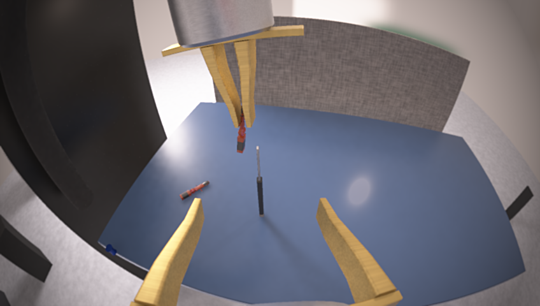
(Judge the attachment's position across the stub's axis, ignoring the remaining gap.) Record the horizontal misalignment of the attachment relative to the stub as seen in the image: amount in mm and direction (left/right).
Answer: 20.0 mm left

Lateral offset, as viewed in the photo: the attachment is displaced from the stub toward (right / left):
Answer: Left

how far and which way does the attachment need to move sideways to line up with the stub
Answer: 20.0 mm right

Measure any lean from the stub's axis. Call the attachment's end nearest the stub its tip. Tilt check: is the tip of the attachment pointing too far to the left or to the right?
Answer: left

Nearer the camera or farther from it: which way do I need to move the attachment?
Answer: Farther from it.

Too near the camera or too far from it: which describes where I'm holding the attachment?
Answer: Too near the camera.

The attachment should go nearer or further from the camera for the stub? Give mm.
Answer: Further, 3.2 mm.
